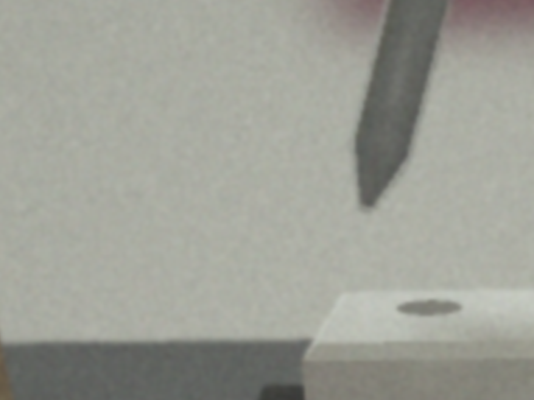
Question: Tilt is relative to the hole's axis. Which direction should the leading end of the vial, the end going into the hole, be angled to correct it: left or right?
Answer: right
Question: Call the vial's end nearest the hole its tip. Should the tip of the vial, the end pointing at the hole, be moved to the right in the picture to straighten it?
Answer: Yes
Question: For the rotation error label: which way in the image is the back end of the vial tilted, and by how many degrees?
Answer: Right, 17.4°
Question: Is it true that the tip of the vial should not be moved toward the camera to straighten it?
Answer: Yes
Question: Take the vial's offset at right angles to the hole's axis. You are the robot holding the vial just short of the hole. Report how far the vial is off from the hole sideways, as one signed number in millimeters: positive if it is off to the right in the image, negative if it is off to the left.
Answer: -8.1 mm
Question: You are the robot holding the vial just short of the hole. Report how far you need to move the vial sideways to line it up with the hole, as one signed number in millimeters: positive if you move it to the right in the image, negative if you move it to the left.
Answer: +8.1 mm
